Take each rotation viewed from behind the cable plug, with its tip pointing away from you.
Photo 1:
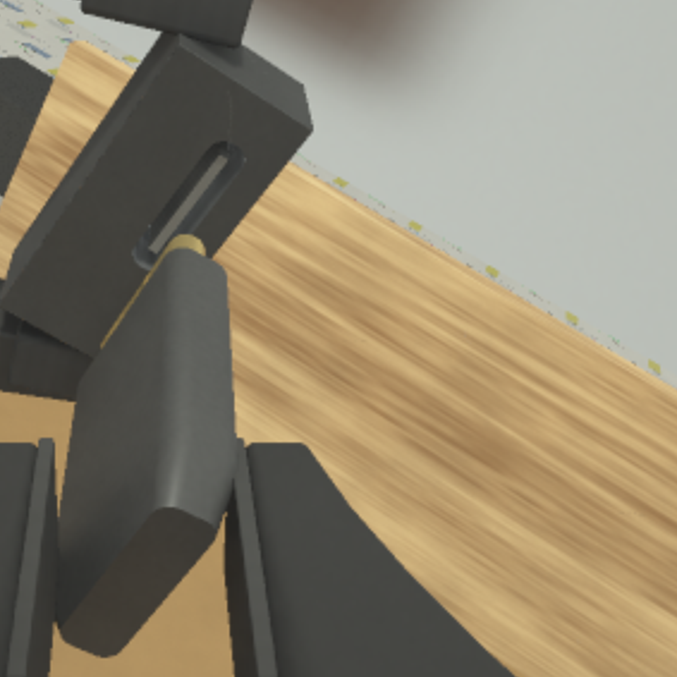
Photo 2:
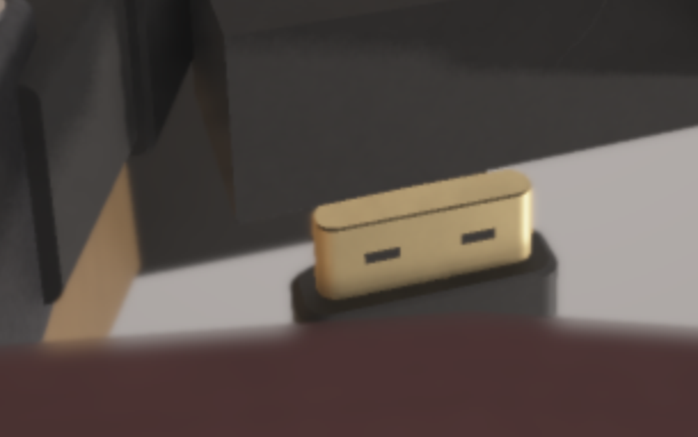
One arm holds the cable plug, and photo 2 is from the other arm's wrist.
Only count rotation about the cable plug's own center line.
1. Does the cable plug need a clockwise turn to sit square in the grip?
No
